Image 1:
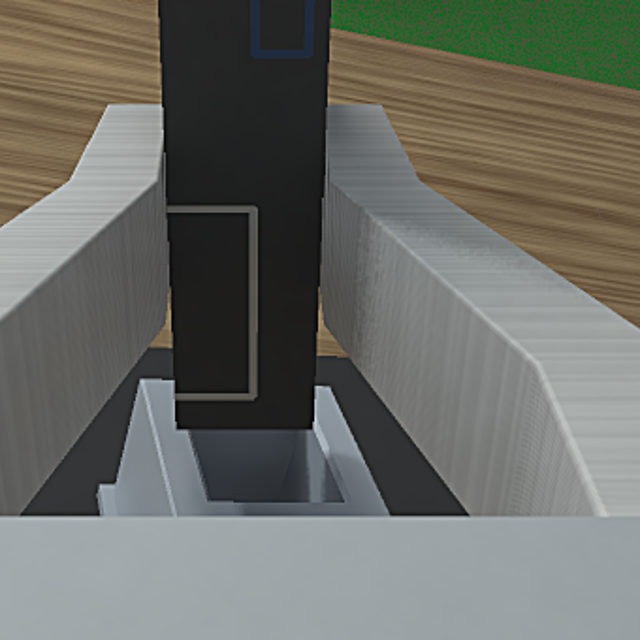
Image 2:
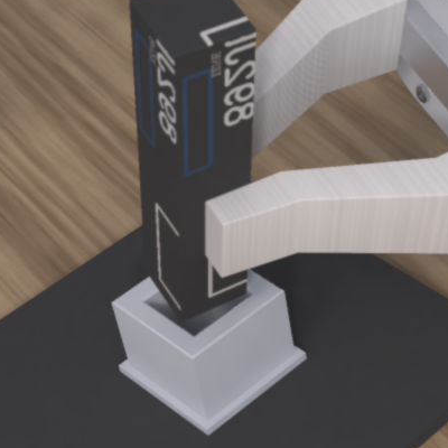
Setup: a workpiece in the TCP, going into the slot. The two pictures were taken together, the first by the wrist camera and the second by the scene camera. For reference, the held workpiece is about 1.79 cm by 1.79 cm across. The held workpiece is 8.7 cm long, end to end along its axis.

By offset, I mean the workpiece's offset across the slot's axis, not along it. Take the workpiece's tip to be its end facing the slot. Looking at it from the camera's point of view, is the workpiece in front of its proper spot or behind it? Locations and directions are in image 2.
front
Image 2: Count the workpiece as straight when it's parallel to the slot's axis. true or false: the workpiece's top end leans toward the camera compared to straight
true
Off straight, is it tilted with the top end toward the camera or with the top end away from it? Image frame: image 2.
Top toward
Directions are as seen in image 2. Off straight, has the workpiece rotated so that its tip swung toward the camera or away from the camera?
Away from the camera
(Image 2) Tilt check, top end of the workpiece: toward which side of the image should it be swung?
Left
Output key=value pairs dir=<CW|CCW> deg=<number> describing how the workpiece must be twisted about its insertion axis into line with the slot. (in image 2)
dir=CCW deg=13.4
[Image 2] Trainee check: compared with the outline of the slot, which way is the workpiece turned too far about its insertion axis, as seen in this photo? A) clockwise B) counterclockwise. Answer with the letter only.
A
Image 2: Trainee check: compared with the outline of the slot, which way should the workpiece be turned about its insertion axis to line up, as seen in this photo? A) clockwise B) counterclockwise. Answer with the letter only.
B
